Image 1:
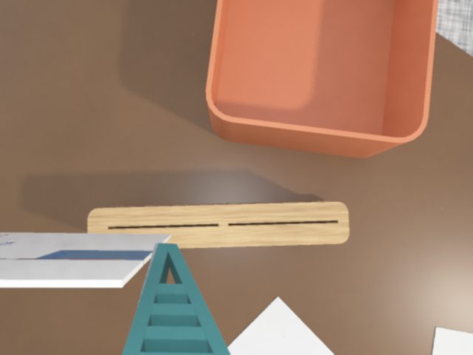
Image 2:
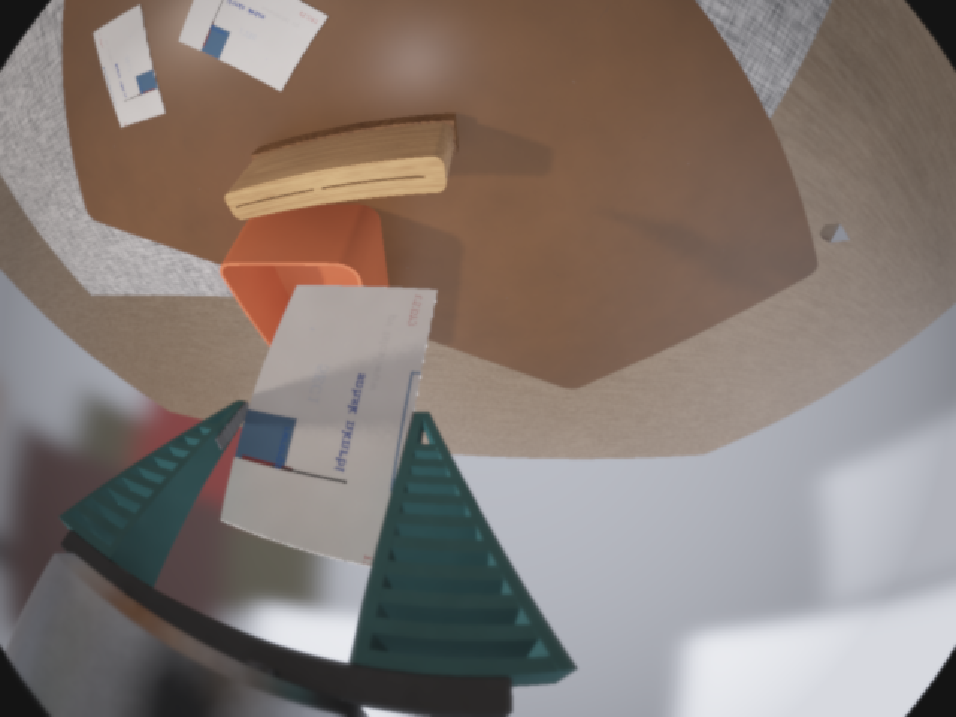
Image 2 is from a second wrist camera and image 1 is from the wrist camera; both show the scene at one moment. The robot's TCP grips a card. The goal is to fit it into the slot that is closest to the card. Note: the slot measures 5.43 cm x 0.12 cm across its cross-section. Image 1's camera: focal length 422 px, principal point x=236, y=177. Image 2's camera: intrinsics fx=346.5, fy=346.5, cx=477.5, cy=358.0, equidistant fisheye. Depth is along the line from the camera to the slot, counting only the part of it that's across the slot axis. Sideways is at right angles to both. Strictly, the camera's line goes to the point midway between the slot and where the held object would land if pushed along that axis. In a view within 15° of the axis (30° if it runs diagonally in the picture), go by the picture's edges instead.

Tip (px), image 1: x=88, y=234
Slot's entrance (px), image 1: x=163, y=226
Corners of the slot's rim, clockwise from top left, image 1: x=109, y=226, x=216, y=223, x=216, y=226, x=109, y=229
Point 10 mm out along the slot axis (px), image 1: x=159, y=227
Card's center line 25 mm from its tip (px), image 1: x=63, y=241
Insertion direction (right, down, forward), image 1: [-0.02, 0.08, 1.00]
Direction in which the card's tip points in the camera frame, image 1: [-0.08, 0.06, 0.99]
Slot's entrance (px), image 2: x=370, y=181
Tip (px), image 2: x=362, y=286
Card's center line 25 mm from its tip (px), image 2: x=341, y=347
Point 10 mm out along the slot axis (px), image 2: x=365, y=193
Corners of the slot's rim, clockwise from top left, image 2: x=323, y=187, x=422, y=175, x=422, y=177, x=323, y=189
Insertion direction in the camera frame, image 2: [0.03, -0.88, 0.47]
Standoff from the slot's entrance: 68.7 mm
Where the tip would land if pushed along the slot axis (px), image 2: x=397, y=179
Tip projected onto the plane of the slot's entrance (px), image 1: x=134, y=226

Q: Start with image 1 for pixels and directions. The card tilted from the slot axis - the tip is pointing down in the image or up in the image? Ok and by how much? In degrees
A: 1° up

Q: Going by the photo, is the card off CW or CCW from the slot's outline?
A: It's off 2° CW.

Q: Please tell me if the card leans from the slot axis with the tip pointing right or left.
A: Left

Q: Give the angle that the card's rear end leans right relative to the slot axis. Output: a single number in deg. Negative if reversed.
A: 4

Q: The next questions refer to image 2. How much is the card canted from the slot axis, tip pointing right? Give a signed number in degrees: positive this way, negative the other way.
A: 3

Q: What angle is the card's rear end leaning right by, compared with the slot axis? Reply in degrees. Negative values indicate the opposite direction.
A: -3
